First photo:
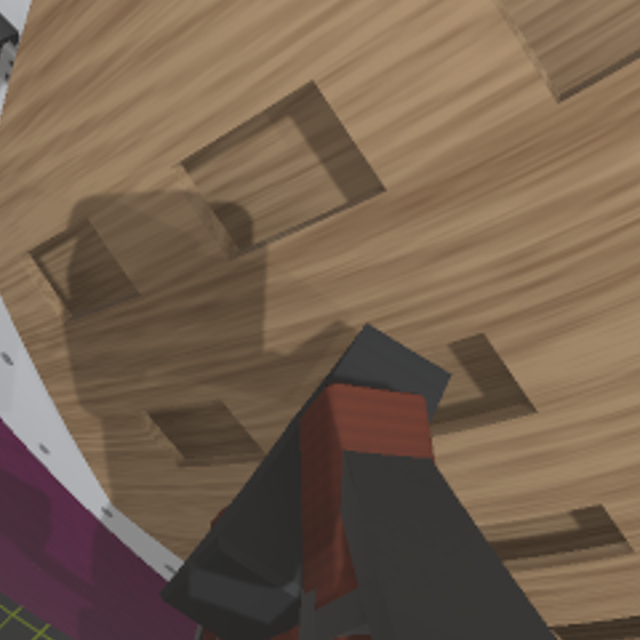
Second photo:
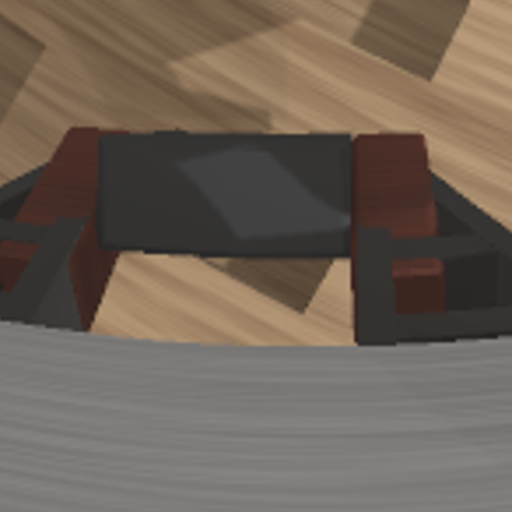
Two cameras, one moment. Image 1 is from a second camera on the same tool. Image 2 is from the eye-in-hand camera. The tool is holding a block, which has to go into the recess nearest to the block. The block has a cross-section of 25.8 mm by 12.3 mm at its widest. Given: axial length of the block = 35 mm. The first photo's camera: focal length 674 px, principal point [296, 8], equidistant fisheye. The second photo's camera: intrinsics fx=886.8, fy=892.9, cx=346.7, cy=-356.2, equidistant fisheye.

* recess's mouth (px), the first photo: [422, 398]
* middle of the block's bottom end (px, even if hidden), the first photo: [367, 396]
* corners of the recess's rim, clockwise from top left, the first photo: [317, 378], [483, 332], [538, 412], [373, 447]
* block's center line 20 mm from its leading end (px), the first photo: [299, 506]
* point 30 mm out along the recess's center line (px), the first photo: [339, 558]
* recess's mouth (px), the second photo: [238, 222]
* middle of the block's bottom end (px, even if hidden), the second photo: [259, 175]
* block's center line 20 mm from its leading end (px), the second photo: [240, 188]
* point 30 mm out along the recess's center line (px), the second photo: [201, 253]
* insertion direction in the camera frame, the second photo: [0.02, 0.49, 0.87]
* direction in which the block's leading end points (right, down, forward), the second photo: [0.02, 0.49, 0.87]
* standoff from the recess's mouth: 8.9 mm
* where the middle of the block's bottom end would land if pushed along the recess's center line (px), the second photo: [266, 171]
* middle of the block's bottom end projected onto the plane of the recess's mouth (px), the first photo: [390, 355]
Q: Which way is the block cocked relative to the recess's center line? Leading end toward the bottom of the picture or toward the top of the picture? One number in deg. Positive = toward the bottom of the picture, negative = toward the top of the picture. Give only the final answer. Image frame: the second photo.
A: 0
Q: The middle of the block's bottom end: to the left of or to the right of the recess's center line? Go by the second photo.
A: right
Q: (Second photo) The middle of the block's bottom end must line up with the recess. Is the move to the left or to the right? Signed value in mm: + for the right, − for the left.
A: -4.1
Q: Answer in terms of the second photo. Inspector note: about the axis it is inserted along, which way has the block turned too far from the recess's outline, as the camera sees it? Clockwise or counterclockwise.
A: counterclockwise
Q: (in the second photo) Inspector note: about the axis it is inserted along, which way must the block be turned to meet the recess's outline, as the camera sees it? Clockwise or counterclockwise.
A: clockwise
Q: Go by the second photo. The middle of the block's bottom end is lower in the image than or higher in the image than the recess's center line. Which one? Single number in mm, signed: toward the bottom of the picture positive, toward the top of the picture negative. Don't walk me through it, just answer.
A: -8.1
